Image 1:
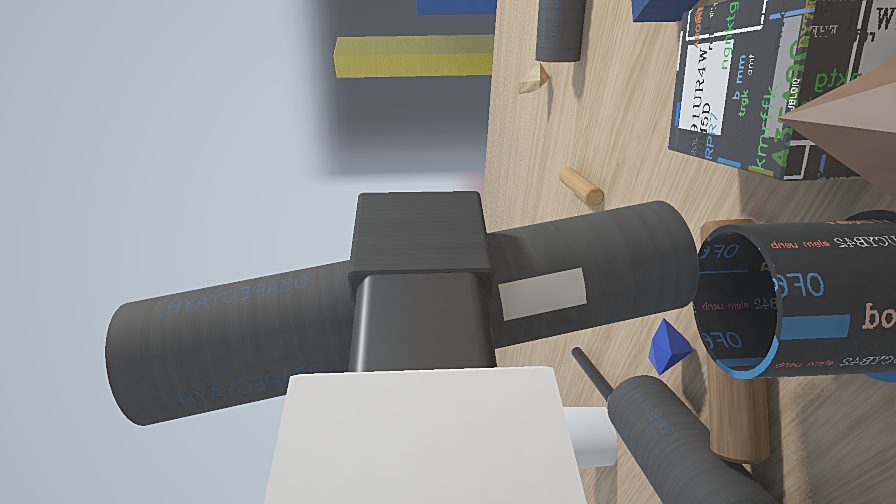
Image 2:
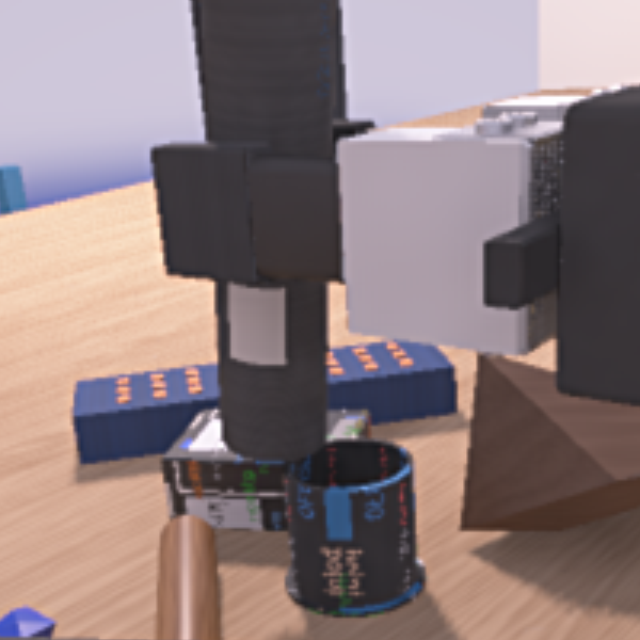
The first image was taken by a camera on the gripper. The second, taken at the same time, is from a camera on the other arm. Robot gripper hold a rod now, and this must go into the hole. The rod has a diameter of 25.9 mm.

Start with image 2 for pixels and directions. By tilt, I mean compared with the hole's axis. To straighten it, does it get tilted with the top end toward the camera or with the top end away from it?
Top away

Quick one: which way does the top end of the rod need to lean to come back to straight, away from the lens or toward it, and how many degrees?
Away from the lens, 8.9°

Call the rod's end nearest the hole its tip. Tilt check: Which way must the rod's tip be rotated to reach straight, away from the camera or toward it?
The tip must be rotated 8.9° toward the camera.

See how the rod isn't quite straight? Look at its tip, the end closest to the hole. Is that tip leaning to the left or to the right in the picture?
Left

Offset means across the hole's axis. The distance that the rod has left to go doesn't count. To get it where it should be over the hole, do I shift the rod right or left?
right

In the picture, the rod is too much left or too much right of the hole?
Too much left

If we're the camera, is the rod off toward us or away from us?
away from us

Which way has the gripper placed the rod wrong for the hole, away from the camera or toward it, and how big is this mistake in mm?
Away from the camera, 8.8 mm.
